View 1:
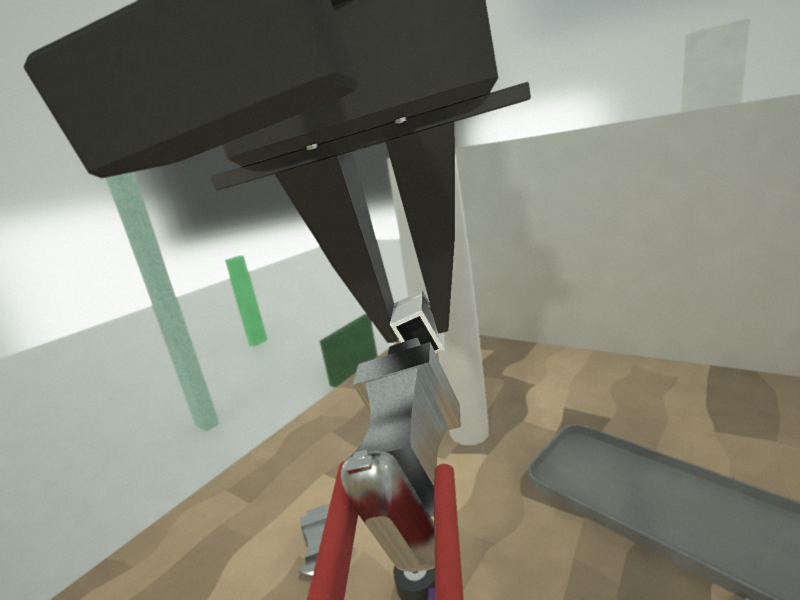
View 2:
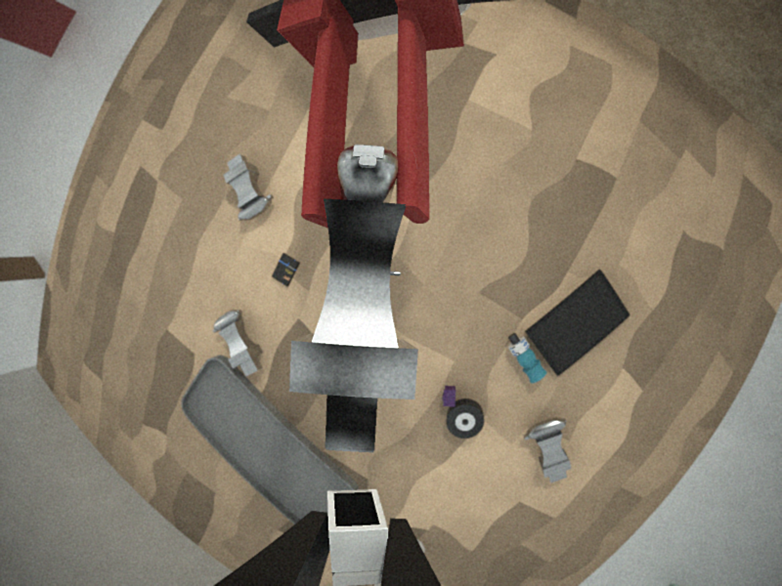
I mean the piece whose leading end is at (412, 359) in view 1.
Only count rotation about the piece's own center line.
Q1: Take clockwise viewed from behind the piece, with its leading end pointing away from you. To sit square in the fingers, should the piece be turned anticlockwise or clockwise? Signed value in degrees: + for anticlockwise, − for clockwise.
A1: -22.4
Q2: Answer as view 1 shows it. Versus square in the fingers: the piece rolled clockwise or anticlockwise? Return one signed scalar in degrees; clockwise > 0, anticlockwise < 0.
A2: -22.4
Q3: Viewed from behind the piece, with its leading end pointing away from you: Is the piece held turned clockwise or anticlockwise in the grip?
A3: Anticlockwise
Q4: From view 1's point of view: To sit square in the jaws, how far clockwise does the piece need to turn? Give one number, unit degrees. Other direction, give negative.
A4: +22.4
